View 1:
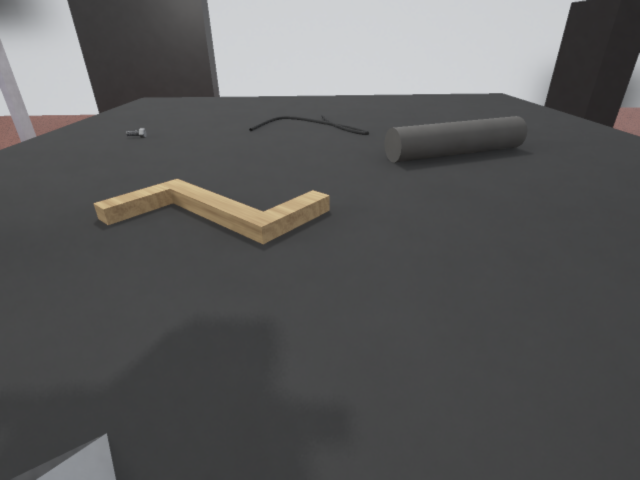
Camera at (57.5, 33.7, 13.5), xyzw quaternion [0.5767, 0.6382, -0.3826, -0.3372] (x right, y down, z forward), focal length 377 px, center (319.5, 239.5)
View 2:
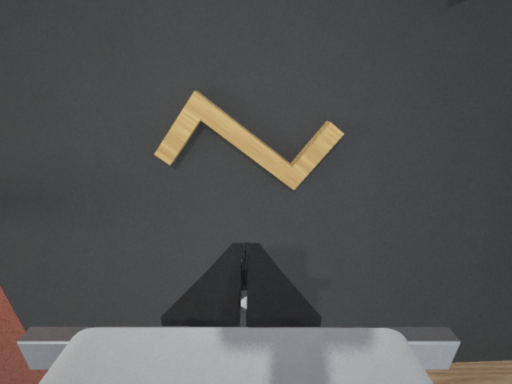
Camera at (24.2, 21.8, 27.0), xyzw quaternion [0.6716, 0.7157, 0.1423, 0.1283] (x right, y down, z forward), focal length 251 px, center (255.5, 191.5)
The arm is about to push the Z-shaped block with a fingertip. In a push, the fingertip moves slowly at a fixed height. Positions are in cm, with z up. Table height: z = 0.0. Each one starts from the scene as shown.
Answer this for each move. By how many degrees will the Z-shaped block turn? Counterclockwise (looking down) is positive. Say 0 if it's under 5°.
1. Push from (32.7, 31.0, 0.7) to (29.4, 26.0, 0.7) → 9
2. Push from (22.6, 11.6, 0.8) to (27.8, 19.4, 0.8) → 0
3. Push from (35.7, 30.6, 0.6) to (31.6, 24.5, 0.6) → 0
